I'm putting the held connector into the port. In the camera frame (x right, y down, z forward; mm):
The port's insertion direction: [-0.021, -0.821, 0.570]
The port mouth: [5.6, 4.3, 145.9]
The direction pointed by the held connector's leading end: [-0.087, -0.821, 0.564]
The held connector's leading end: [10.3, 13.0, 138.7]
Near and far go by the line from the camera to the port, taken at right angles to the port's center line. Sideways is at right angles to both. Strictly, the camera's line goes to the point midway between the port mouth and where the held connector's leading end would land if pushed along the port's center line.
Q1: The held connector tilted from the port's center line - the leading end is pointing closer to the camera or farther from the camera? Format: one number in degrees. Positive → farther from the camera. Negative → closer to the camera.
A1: -1
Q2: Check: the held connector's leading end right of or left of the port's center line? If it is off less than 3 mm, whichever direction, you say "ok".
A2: Right
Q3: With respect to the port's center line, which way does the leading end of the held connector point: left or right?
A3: Left
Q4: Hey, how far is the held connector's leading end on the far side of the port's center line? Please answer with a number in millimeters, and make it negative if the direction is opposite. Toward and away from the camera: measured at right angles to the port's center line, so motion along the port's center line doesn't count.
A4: -0.7
